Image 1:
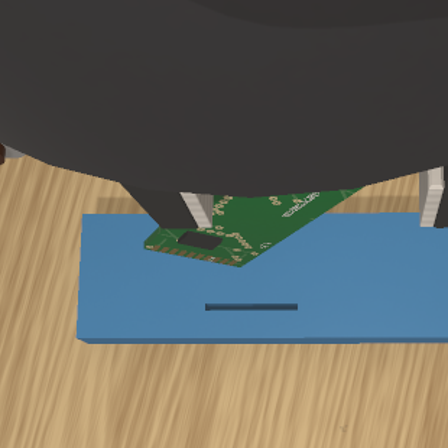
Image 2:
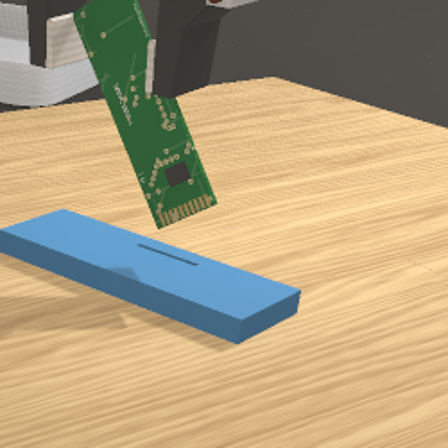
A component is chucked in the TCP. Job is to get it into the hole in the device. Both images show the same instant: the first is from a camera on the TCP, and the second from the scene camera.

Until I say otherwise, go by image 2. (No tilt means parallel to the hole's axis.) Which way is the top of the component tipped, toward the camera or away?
away
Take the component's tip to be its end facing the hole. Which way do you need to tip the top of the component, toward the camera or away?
toward
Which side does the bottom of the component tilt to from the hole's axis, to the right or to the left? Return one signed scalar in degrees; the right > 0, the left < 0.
29
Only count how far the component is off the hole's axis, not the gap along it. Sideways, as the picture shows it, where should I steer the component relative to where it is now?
Further left
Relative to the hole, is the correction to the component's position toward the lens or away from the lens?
Away from the lens
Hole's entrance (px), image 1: [251, 307]
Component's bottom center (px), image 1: [193, 255]
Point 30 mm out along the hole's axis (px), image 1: [229, 271]
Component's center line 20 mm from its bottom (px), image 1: [229, 226]
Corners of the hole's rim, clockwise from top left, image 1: [205, 303], [297, 303], [297, 310], [205, 310]
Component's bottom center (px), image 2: [187, 217]
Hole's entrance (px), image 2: [167, 254]
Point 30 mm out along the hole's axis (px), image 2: [178, 162]
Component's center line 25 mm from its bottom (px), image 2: [155, 138]
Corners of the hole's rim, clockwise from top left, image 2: [136, 245], [139, 243], [199, 264], [195, 266]
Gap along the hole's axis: 17.2 mm
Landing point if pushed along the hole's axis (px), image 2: [180, 270]
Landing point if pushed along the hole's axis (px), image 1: [209, 277]
